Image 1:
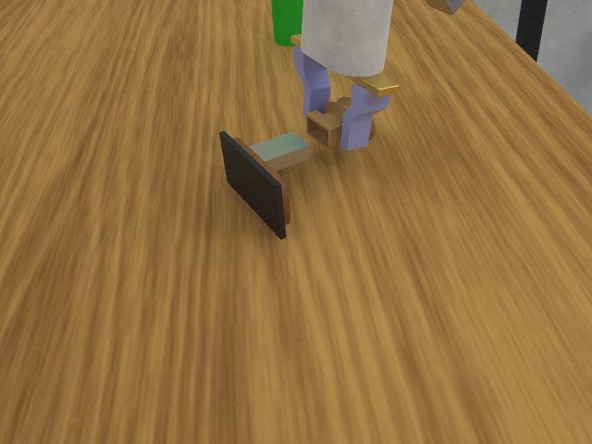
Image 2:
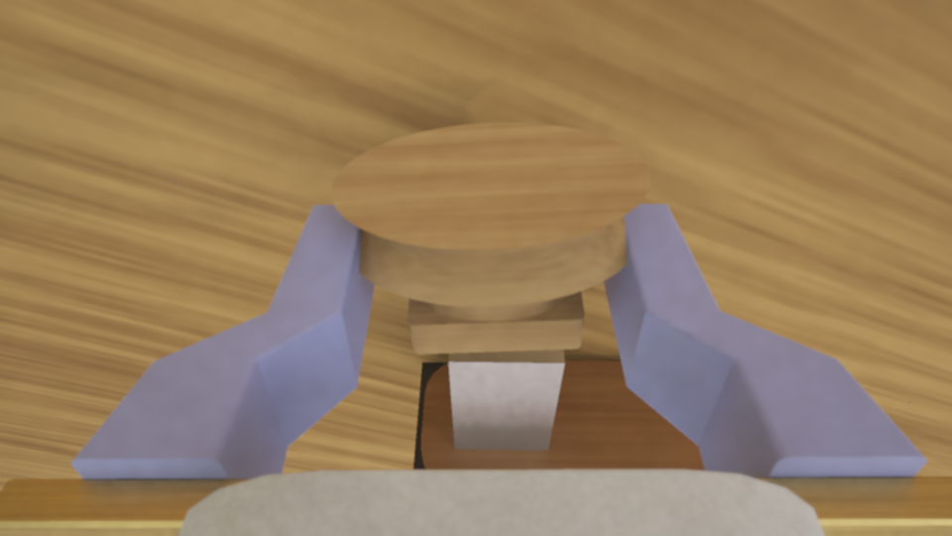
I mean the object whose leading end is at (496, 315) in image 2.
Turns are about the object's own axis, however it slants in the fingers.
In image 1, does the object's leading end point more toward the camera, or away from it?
Toward
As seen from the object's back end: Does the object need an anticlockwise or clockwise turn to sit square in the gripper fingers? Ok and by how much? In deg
0 deg
